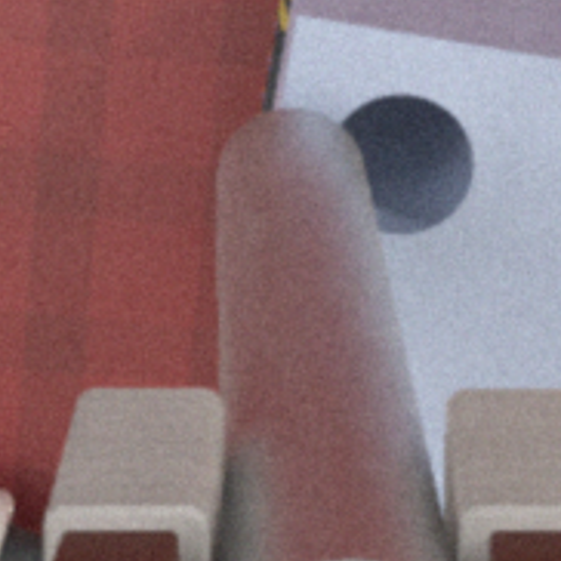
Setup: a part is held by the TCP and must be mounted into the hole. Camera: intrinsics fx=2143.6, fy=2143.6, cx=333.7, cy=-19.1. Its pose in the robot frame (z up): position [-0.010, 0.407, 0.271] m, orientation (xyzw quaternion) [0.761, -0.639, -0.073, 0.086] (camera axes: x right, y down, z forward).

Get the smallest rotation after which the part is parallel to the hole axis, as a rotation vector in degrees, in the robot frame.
[-3, -1, 0]
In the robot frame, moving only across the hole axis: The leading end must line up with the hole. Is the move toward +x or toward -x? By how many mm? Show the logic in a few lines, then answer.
Move to the right ≈ 11.6 mm, along [0.19, -0.98, 0.00]
Move away from the viewer ≈ -0.2 mm, along [-0.98, -0.19, 0.00]
x: 11.6 × 0.19 + -0.2 × -0.98 = 2.4 mm
Answer: 2.4 mm +x
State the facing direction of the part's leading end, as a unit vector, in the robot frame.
[-0.01, 0.06, -1.00]
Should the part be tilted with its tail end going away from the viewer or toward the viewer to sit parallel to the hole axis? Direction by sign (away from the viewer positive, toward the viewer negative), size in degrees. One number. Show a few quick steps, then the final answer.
Leading end at [291, 178]
50 mm back along its center line: [313, 367]
If it were straight, that would be at [278, 369]
The difference has a component of 1.1 px toward the viewer
At about 11.39 px/mm, that's 1.1 / 11.39 = 0.1 mm
Its tail end leans asin(0.1 / 50) = 0° that way
Answer: 0
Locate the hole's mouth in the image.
[400, 164]
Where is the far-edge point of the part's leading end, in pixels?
[292, 248]
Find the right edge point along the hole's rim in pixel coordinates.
[474, 163]
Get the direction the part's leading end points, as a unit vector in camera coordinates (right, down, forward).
[-0.06, -0.22, 0.97]
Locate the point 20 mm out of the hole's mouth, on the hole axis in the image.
[406, 228]
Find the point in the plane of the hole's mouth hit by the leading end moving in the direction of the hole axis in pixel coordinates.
[291, 168]
